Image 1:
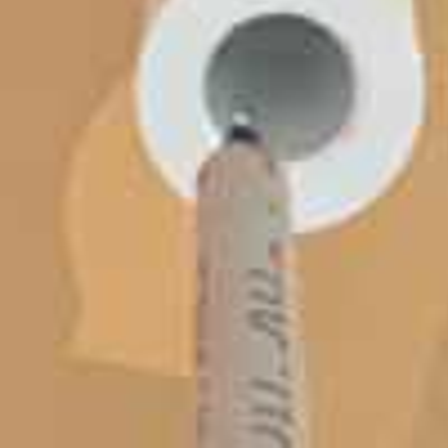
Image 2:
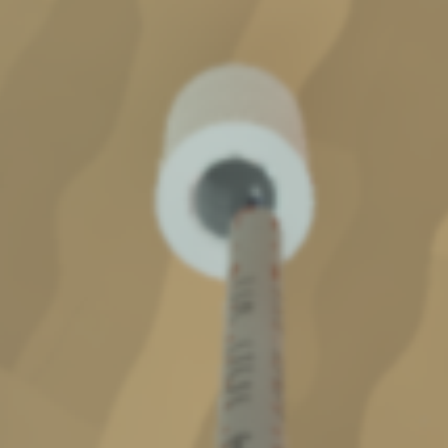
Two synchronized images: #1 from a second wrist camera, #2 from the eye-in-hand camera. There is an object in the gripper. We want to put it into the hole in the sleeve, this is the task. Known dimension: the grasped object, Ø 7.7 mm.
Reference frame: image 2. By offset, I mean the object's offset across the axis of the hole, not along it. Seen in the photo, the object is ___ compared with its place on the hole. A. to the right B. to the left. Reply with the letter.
A
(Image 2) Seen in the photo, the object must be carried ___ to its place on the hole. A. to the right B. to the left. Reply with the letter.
B
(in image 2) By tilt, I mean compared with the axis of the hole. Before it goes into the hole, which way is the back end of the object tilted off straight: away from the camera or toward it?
The back end is tilted 2° away from the camera.
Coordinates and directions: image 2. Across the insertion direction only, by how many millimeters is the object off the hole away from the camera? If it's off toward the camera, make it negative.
-1.8 mm
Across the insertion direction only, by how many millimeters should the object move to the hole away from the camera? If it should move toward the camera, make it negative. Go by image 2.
+1.8 mm
